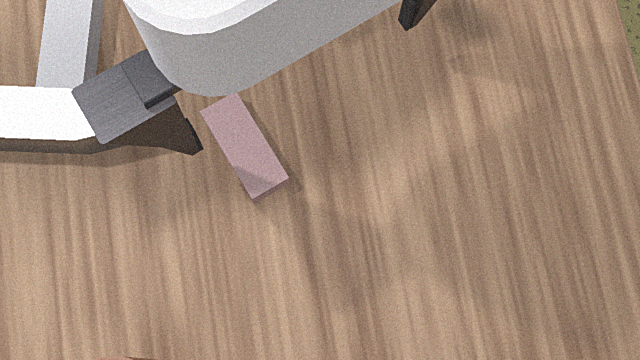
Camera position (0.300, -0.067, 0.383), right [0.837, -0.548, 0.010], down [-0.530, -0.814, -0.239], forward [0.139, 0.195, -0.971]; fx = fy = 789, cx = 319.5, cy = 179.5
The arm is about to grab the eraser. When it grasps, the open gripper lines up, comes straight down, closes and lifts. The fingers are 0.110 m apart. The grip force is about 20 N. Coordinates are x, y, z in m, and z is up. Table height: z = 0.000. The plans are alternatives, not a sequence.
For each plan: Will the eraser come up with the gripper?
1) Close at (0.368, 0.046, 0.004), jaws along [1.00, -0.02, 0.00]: Yes
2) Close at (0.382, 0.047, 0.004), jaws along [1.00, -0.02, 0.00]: No
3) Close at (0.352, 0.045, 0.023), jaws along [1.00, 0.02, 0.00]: No
